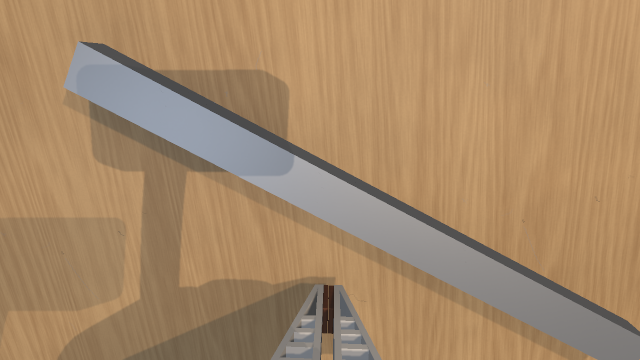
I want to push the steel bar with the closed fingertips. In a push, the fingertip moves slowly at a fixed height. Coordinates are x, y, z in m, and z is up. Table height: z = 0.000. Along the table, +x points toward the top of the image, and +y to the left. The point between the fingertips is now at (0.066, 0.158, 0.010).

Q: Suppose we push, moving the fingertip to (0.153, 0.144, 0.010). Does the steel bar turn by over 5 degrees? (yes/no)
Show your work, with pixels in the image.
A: The push goes from (328, 296) to (370, 90).
In the image, it goes mostly up.
The center of mass is at (378, 217).
The push's line passes left of the center of mass.
Pushing up, left of the center of mass, turns it clockwise.
Answer: yes
